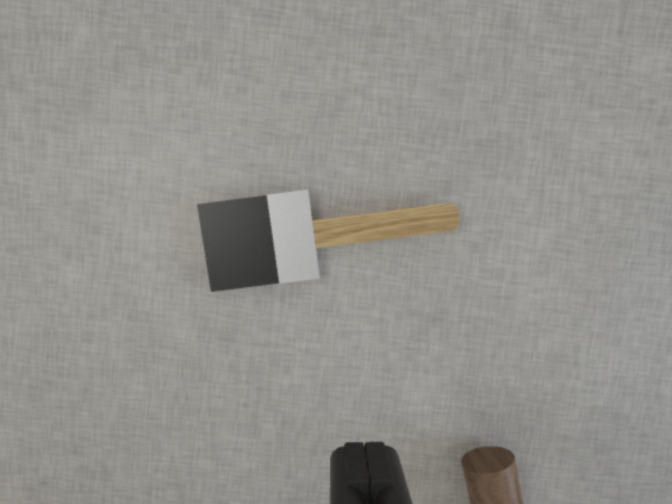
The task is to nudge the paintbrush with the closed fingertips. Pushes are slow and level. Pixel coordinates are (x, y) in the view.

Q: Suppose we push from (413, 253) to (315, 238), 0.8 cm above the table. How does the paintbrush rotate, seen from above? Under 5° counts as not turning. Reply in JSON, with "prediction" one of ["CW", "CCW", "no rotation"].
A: {"prediction": "CCW"}
